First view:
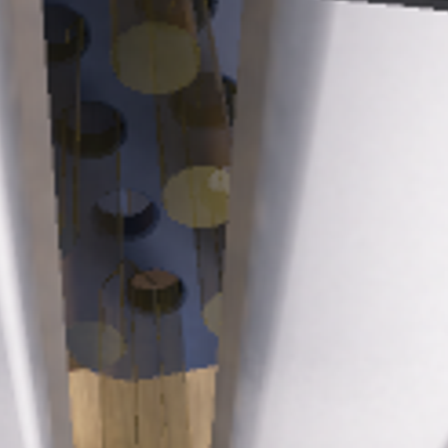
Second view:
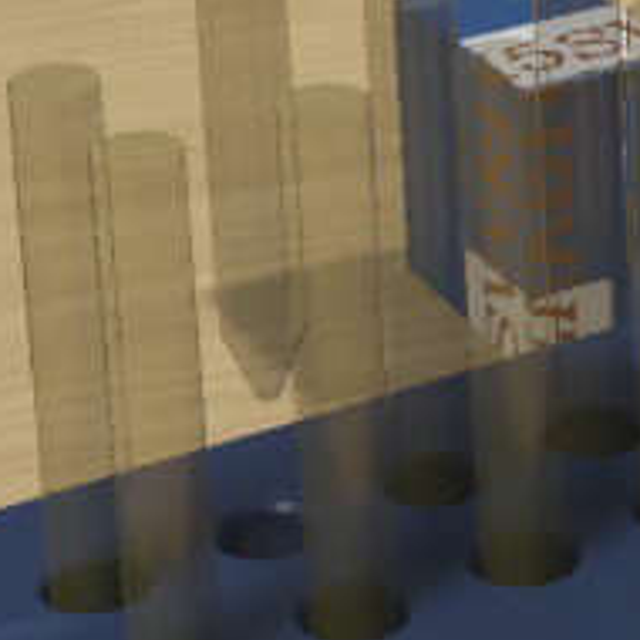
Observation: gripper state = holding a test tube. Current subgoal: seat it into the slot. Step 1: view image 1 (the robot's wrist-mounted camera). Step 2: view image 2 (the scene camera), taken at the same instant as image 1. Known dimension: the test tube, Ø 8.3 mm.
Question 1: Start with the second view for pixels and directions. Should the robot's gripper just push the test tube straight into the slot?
Not yet. Shift the test tube 0.8 mm left. Then slide it straight in.
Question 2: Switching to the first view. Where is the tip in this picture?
(127, 263)
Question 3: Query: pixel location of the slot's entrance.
(124, 216)
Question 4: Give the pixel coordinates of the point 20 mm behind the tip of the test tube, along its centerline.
(130, 349)
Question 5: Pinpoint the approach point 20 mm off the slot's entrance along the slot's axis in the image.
(127, 291)
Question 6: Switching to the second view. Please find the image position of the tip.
(267, 396)
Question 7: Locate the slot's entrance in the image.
(267, 530)
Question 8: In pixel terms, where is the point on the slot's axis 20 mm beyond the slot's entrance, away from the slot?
(254, 341)
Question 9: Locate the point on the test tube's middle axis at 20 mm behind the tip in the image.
(254, 202)
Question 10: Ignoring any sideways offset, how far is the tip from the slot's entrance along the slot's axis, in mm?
14.1 mm
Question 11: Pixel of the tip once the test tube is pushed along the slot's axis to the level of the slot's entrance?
(276, 529)
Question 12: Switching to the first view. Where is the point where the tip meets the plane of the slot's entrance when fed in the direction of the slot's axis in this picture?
(125, 212)
